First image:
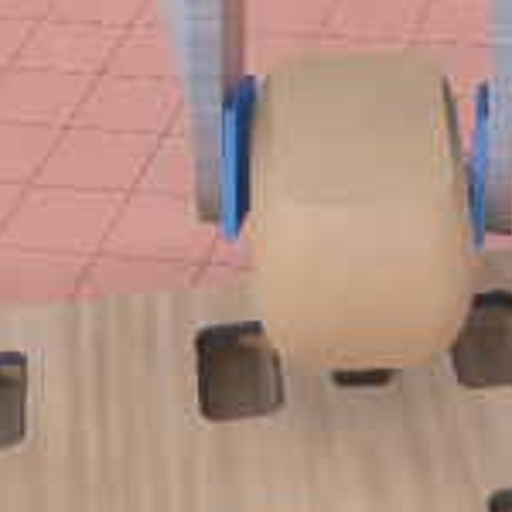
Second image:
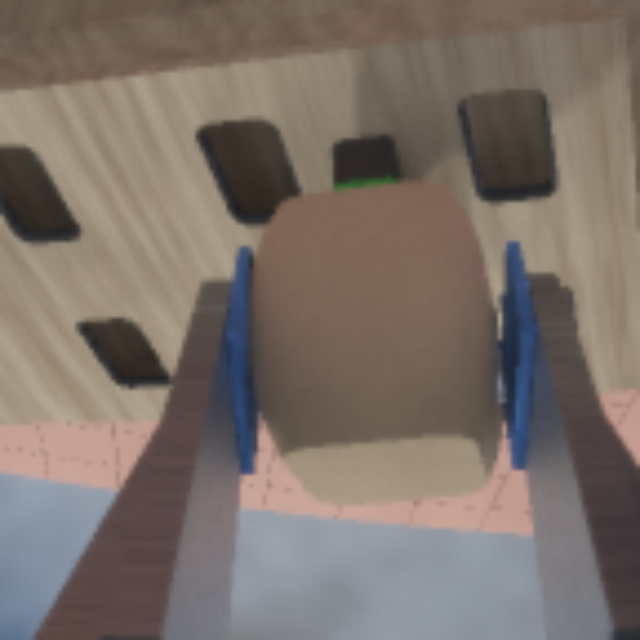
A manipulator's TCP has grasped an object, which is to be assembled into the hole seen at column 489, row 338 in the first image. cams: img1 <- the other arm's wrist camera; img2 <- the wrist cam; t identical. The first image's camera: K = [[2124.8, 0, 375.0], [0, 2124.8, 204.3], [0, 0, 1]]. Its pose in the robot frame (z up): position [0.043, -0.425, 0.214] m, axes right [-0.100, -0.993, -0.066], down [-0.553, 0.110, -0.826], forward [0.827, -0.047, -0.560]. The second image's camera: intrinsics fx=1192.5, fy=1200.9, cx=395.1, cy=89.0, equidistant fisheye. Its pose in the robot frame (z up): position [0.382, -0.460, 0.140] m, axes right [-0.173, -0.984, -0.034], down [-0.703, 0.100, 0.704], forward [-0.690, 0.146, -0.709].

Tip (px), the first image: (357, 338)
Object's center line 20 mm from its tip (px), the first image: (358, 236)
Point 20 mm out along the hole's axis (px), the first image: (483, 216)
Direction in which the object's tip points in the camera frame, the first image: [-0.01, 0.69, 0.72]
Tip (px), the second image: (372, 170)
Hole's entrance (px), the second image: (510, 148)
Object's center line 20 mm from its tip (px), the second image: (381, 315)
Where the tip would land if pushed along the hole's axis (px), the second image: (373, 158)
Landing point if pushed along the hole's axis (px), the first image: (358, 350)

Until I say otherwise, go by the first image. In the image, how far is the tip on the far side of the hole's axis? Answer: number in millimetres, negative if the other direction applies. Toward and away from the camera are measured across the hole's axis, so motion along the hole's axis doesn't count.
-1

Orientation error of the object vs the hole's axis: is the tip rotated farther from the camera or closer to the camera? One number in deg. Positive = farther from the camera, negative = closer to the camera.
12.2

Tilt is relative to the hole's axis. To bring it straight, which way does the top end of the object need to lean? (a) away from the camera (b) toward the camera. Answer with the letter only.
a

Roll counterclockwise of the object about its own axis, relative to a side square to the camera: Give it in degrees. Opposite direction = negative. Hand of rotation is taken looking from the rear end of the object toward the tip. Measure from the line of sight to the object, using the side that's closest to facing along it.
4.2
